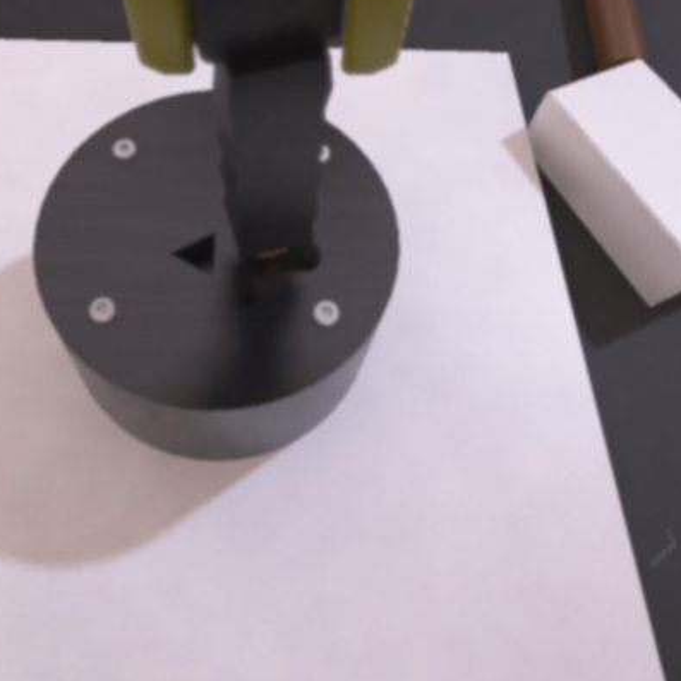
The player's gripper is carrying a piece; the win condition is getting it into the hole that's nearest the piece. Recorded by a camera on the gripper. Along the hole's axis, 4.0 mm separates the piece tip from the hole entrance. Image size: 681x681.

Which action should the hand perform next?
Tilt the piece's top 3° away from the camera, pivoting on its tip. Twist it 16° clockwise, as seen from its top. Shift the piece 5.2 mm right. Then slide it straight in.
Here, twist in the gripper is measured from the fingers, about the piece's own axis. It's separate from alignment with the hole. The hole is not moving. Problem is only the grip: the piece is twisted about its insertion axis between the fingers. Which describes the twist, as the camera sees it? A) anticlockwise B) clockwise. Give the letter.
A
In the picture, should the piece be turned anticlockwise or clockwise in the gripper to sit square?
clockwise
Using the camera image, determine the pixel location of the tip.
(268, 239)
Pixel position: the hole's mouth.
(297, 255)
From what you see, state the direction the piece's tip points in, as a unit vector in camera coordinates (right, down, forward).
[0.00, 0.51, 0.86]
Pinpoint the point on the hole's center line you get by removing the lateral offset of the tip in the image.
(298, 244)
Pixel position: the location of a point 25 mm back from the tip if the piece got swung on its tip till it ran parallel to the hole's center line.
(275, 153)
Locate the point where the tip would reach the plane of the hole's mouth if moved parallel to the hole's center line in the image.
(267, 250)
